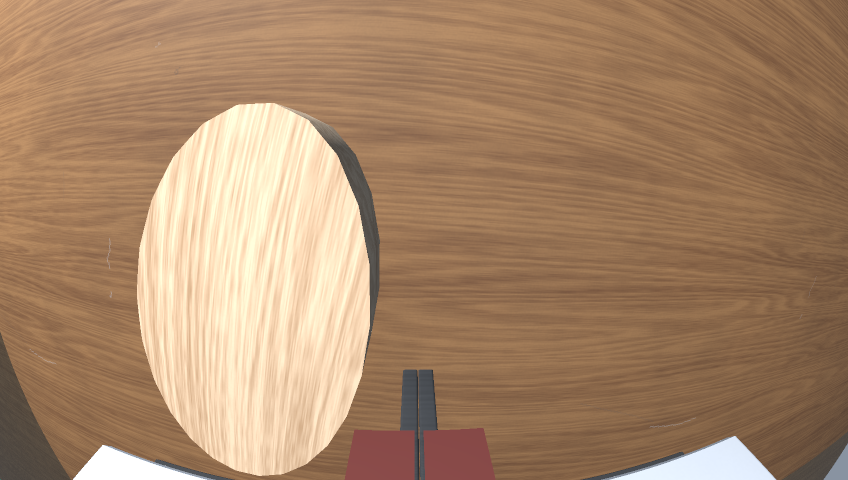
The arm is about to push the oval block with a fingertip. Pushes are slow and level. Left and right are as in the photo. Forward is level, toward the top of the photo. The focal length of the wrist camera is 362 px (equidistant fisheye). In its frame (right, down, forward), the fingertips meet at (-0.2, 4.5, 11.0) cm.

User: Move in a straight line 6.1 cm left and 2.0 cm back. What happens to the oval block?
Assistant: It slides, and turns clockwise by about 30° (seen from above).
